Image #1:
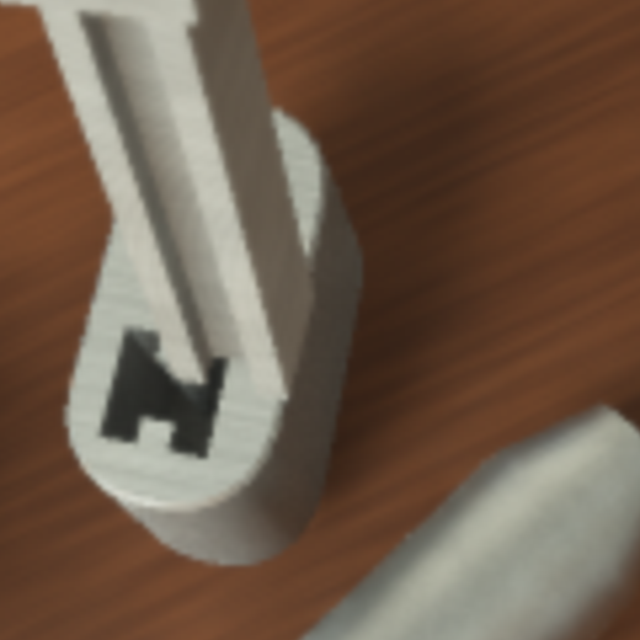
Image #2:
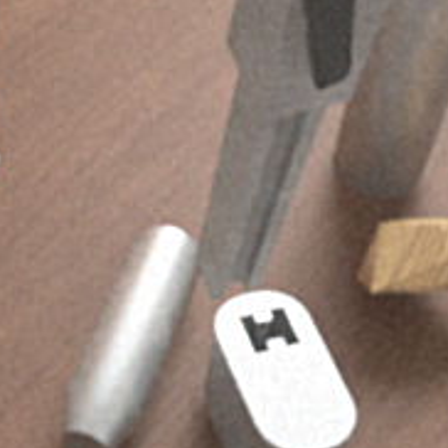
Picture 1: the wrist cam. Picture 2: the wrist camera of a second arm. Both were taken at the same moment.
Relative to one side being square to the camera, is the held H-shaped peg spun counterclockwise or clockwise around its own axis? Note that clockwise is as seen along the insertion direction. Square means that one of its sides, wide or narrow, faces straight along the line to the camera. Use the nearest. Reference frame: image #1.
clockwise
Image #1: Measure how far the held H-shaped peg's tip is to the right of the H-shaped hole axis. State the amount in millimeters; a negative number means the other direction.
14.5
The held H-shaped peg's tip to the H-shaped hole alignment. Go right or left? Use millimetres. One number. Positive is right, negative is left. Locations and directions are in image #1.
-14.5
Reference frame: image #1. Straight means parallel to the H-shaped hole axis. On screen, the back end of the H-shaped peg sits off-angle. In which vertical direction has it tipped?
Up
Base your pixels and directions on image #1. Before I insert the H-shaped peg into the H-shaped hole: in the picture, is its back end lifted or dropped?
Lifted
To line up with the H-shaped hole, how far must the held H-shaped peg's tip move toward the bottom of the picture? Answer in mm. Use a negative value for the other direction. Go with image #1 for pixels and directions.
-3.2
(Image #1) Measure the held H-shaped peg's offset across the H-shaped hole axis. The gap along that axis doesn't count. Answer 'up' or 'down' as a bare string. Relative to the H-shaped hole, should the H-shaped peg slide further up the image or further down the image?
up
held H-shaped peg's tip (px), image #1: (245, 336)
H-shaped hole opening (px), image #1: (165, 390)
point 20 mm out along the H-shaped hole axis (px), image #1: (120, 336)
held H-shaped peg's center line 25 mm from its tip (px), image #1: (204, 199)
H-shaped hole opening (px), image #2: (269, 329)
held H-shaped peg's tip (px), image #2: (226, 273)
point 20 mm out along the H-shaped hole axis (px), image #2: (282, 275)
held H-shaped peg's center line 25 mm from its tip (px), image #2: (246, 206)
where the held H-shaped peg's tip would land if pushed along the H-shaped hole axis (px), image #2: (215, 344)
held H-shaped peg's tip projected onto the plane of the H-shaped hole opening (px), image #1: (292, 409)
